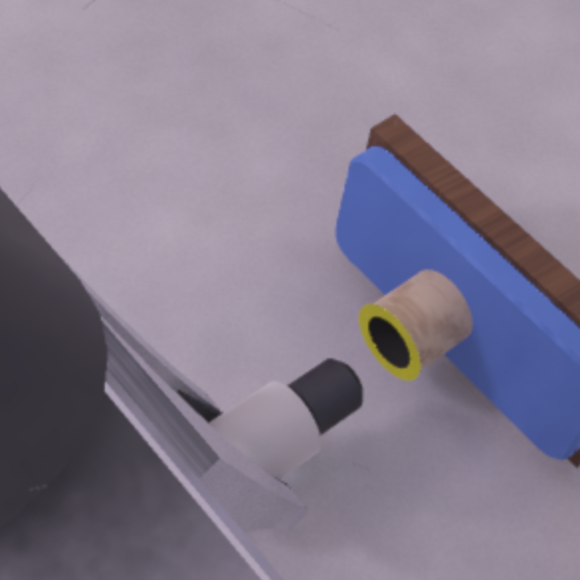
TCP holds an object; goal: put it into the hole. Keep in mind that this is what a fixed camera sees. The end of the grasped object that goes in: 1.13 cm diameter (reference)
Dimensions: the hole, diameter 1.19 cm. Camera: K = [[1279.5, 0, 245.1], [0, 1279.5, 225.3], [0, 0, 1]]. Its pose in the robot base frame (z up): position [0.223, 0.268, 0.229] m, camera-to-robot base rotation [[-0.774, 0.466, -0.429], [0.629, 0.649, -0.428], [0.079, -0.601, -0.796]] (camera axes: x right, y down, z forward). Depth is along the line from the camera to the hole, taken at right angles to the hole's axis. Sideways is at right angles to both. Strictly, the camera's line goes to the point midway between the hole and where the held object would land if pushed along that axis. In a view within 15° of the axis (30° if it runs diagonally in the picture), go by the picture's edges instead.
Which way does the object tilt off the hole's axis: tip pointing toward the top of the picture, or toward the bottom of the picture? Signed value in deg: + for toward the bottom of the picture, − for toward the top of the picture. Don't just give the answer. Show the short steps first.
Tip at [349, 379]
20 mm back along its center line: [268, 434]
If it were straight, that would be at [269, 435]
The difference has a component of 1.2 px toward the top of the picture
At about 5.48 px/mm, that's 1.2 / 5.48 = 0.2 mm
Its back end leans asin(0.2 / 20) = 1° that way, so its tip points toward the bottom of the picture
=> +1

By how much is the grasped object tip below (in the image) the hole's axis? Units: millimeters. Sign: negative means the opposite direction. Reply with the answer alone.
+1.4

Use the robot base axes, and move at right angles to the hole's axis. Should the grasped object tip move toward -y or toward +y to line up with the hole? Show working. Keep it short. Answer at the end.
Move toward the bottom of the picture ≈ -1.4 mm, along [0.00, 0.94, -0.33]
Move away from the viewer ≈ 0.4 mm, along [0.00, -0.33, -0.94]
y: -1.4 × 0.94 + 0.4 × -0.33 = -1.4 mm
=> -y

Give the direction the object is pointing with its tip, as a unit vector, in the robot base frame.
[-1.00, 0.01, -0.01]

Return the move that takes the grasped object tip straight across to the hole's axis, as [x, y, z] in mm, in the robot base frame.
[0.0, -1.5, 0.1]

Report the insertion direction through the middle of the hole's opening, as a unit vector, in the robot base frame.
[-1.00, 0.00, 0.00]

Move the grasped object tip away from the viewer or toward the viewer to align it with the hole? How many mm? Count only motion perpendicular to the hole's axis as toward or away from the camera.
Away, 0.4 mm
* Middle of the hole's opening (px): [389, 342]
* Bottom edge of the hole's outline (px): [406, 367]
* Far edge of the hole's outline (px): [377, 350]
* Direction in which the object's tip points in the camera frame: [0.78, -0.46, 0.43]
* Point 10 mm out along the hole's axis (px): [351, 368]
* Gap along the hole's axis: 11.8 mm
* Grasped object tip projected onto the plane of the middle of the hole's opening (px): [394, 347]
